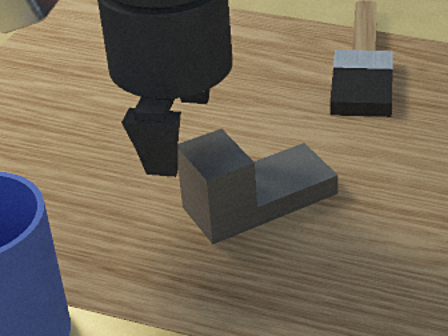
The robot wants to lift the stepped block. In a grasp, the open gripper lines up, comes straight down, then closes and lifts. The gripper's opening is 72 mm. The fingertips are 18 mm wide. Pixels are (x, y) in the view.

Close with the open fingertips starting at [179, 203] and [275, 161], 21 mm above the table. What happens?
It's held firmly, and lifts cleanly.
